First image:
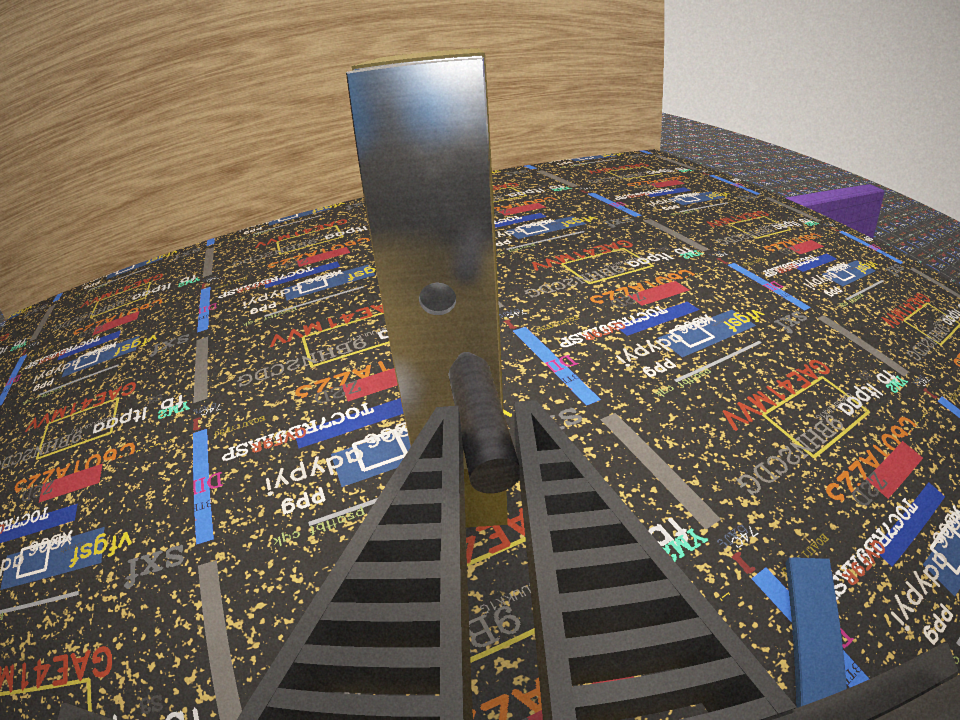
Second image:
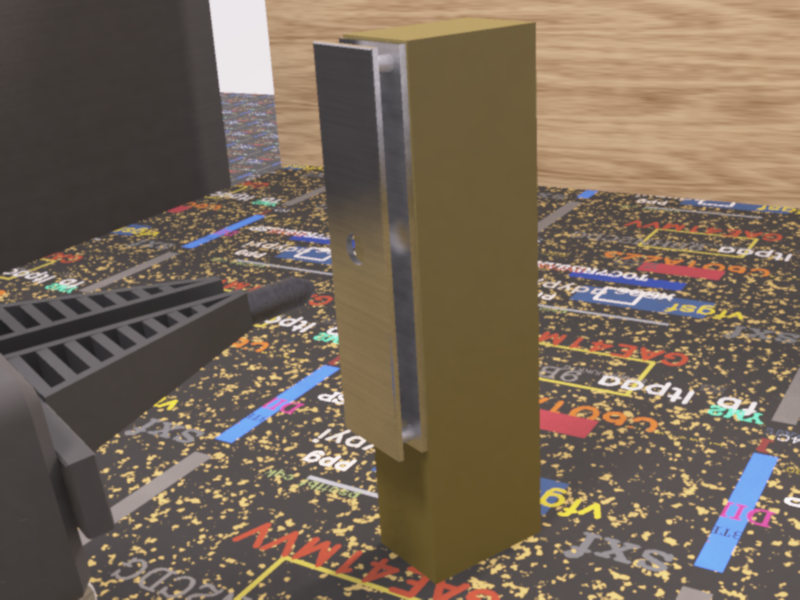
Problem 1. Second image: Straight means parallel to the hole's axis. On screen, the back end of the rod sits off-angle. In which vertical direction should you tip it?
Up
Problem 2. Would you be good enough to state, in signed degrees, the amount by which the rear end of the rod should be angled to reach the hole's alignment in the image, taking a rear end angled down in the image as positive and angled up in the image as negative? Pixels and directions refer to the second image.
-2.6°
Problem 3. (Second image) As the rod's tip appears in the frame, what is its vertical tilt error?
Tip tilted up
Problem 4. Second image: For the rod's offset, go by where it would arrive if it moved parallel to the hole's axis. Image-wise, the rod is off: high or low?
Low
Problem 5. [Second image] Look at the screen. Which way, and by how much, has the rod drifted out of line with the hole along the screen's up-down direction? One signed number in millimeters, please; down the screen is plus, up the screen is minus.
+7.5 mm
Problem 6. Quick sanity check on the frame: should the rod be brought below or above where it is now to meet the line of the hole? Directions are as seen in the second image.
Above
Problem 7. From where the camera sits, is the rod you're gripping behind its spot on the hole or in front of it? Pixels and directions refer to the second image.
In front
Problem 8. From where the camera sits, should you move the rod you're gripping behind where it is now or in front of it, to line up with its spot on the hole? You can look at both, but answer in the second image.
Behind
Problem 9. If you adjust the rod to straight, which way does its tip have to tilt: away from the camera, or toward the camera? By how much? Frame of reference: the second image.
Toward the camera, 7.1 degrees
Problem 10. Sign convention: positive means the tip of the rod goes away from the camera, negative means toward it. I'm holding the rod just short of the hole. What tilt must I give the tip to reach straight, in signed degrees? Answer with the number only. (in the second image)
-7.1
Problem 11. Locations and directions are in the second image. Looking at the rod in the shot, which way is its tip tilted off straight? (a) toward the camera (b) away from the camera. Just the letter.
b
